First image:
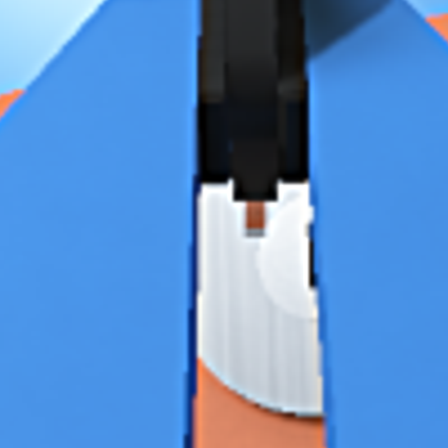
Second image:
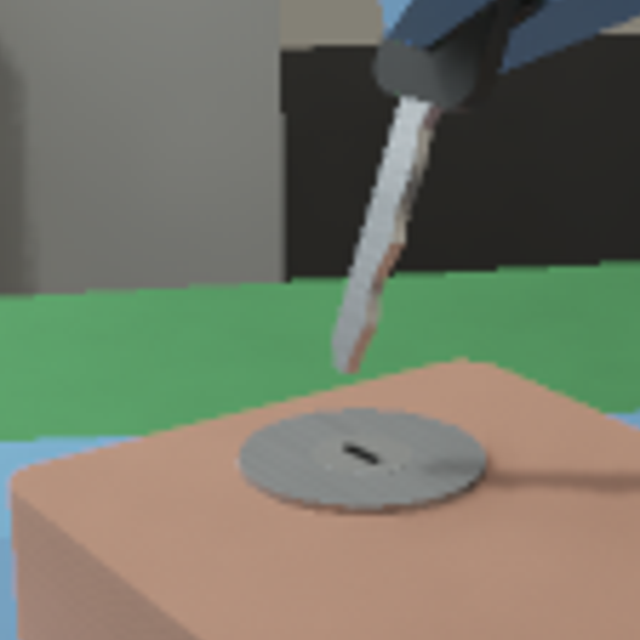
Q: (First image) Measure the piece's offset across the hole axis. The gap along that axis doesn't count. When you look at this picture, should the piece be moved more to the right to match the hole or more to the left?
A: right

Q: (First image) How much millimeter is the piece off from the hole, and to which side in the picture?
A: 2.3 mm to the left

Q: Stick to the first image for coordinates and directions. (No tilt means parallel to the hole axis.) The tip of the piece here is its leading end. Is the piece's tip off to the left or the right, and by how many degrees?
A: The left, 20°

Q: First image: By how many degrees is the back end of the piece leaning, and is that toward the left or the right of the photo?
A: 20°, toward the right.
